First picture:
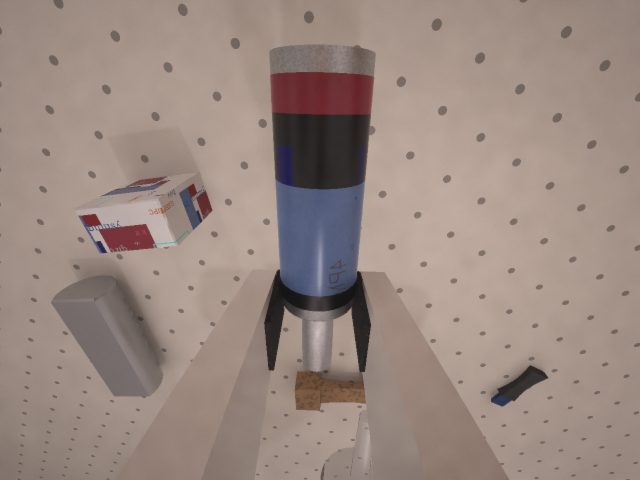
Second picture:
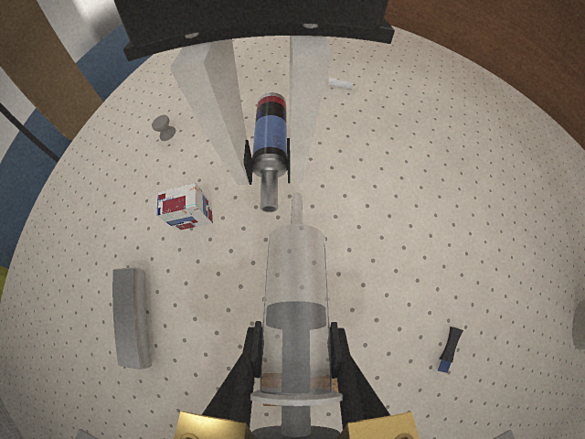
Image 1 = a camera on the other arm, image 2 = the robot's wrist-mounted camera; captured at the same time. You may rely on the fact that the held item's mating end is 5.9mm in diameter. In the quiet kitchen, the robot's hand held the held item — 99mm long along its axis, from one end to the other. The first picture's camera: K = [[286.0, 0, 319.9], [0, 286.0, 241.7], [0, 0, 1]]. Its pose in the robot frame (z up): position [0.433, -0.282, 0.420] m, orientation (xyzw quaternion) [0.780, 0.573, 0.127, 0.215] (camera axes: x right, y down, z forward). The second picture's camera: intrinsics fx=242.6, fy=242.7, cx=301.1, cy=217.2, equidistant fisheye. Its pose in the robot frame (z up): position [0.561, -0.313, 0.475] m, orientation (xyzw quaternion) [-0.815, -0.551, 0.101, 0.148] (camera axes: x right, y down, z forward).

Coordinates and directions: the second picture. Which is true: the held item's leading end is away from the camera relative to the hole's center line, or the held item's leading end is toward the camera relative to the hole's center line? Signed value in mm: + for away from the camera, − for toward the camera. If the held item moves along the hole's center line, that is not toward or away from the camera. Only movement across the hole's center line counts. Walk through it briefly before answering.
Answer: The second picture: tip at (297, 195), hole at (269, 209)
The first picture: tip at (367, 416), hole at (317, 360)
Let g be the gap along the axis, d the offset away from the second picture's camera, and s the offset to the right in the second picture
s ≈ 14.2 mm
In the second picture it looks -6.3 mm out along the axis: 0.9 g + 0.43 d - 0.03 s = -6.3
In the first picture it looks 14.4 mm out along the axis: 0.66 g - 0.75 d - 0.02 s = 14.4
Solving: g = 2.0 mm, d = -17.8 mm
So: -17.8
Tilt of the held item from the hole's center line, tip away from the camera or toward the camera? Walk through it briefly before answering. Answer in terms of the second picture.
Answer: If it were straight, the held item would be seen about 62° from end-on
It's seen about 48° from end-on
Its tail end leans 62 - 48 = 14° toward the camera, so its tip points away from the camera
So: Away
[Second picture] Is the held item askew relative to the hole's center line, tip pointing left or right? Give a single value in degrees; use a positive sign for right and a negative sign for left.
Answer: 3
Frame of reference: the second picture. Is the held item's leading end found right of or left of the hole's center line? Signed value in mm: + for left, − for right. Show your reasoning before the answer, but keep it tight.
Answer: Tip at (297, 195), hole at (269, 209)
Gap along the axis ≈ 2.0 mm
Pushed straight in, it lands at (297, 192)
Its miss has a component of 28.1 px right
Scale that way ≈ 1.98 px/mm
Offset = 28.1 / 1.98 = 14.2 mm
So: -14.2
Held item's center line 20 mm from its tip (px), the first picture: (360, 472)
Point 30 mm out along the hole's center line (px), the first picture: (315, 416)
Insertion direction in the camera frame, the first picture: [0.02, -0.90, -0.44]
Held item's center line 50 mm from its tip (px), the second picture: (296, 301)
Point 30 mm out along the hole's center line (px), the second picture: (269, 264)
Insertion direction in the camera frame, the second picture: [-0.05, -0.92, 0.40]
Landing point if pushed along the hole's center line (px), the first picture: (368, 411)
